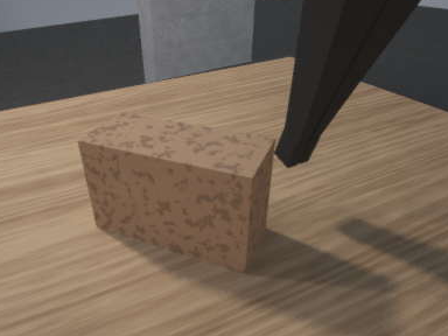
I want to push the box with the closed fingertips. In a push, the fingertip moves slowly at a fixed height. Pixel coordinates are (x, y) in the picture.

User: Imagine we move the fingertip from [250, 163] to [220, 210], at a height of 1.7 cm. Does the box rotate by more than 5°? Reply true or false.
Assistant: true
